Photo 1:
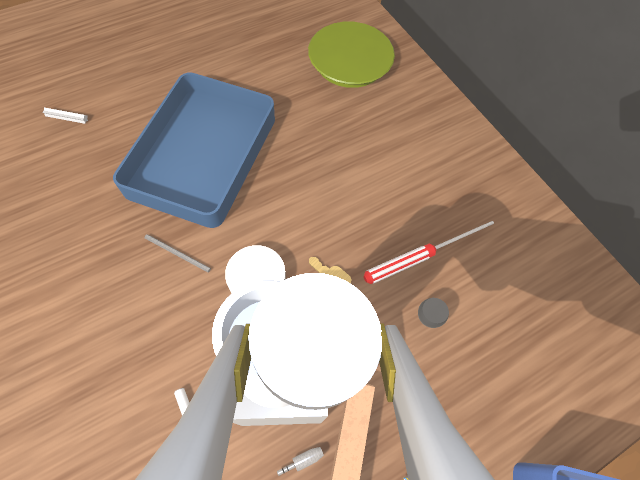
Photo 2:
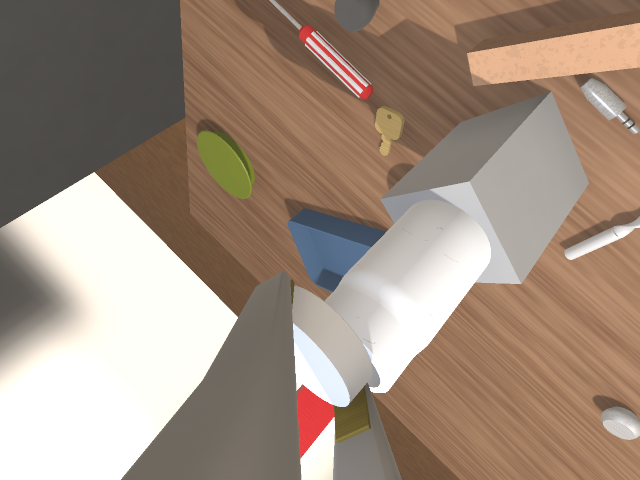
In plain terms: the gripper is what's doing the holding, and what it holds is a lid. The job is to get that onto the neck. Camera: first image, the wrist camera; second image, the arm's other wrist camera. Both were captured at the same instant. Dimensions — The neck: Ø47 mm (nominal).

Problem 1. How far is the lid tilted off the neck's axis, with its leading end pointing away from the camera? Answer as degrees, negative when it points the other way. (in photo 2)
1
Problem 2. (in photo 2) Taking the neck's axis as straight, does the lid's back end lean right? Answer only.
No
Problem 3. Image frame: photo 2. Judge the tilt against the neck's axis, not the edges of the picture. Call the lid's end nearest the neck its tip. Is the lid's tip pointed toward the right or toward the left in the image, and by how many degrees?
Toward the right, 2°
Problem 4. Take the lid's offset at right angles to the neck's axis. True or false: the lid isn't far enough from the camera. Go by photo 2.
True
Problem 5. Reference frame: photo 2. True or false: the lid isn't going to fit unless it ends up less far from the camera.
False
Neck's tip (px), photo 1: (266, 330)
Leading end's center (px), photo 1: (313, 343)
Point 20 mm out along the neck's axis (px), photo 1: (262, 317)
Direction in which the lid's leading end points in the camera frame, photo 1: [-0.07, 0.42, 0.90]
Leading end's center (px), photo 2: (322, 333)
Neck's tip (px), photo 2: (344, 356)
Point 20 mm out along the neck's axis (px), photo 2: (315, 390)
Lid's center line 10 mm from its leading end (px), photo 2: (306, 350)
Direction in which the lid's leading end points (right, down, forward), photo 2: [0.67, -0.58, 0.47]
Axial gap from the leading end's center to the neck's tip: 0.5 cm
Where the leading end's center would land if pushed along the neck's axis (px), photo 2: (330, 324)
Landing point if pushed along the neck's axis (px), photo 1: (313, 345)
